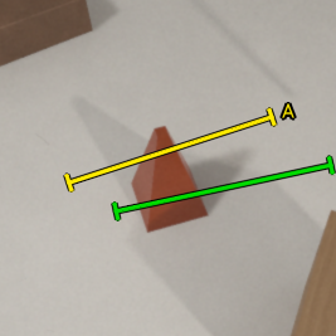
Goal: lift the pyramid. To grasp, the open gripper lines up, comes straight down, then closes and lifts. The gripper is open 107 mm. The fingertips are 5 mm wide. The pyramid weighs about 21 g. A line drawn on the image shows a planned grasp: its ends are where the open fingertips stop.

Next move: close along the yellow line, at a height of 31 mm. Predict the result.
It's held firmly, and lifts cleanly.
